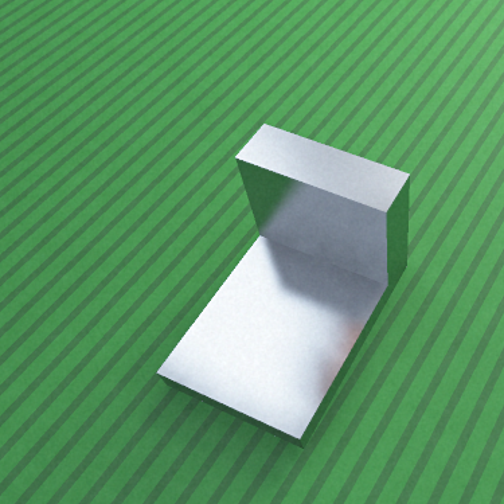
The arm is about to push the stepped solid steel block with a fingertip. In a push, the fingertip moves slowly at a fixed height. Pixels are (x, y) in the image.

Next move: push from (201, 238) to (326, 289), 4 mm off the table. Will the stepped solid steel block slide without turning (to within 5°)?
Yes.
